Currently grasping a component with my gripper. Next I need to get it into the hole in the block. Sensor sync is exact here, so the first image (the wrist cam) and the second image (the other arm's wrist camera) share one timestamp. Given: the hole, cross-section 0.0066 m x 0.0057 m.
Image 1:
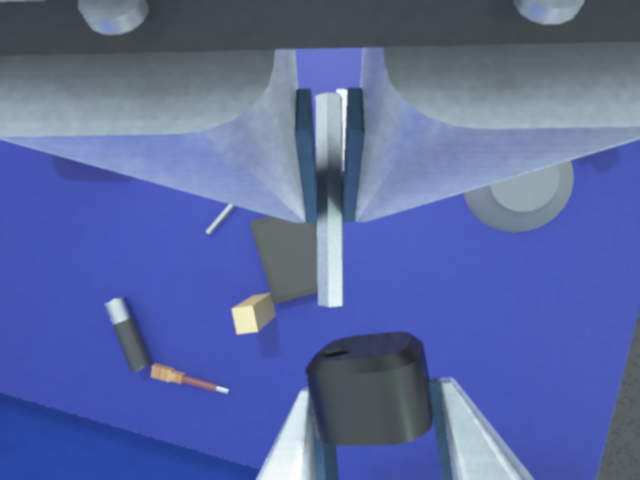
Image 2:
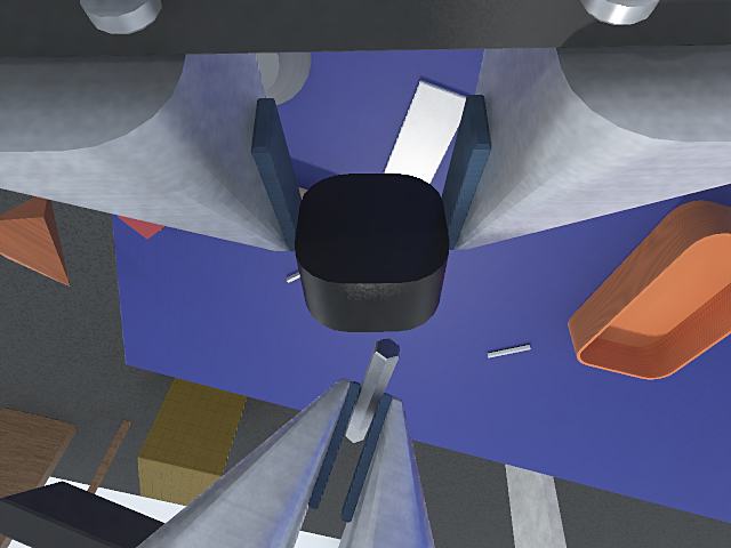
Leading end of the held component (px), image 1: (331, 305)
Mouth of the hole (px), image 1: (335, 352)
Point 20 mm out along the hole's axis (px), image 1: (320, 263)
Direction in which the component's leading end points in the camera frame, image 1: [0.01, 1.00, 0.07]
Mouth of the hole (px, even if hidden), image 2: (400, 299)
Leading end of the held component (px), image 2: (387, 348)
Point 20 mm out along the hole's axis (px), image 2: (397, 351)
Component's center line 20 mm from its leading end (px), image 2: (370, 394)
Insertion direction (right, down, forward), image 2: [-0.02, -0.63, -0.78]
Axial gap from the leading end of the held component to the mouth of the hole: 11.0 mm
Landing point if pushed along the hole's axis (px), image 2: (389, 318)
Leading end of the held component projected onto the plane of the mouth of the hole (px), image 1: (340, 357)
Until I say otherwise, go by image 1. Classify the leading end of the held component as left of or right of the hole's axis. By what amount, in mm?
0.8 mm right
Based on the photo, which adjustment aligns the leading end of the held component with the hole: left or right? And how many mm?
0.8 mm left
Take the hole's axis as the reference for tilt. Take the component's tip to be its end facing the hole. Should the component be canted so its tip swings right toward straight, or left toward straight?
Right
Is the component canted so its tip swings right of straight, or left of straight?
Left
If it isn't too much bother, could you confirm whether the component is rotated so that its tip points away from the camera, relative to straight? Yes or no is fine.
Yes
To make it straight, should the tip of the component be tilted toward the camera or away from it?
The tip should be tilted 7° toward the camera.
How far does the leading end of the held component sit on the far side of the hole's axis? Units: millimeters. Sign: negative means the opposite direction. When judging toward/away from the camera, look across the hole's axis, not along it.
-4.9
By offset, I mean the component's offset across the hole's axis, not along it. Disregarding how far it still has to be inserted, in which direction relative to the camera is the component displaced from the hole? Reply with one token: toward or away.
toward
